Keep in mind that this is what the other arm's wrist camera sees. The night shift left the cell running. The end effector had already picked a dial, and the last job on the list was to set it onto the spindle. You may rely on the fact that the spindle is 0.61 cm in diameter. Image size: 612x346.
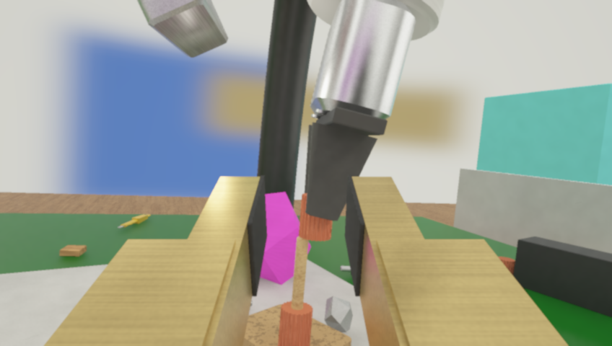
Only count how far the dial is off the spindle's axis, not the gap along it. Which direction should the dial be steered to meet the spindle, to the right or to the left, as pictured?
It should be steered to the left.
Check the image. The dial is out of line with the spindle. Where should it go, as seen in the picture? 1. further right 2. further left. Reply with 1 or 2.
2
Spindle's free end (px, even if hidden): (302, 236)
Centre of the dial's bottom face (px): (314, 236)
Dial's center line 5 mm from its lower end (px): (315, 227)
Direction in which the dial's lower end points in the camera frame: [-0.08, 0.99, 0.07]
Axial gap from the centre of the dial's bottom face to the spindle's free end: 0.2 mm
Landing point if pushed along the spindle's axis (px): (314, 237)
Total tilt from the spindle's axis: 0°
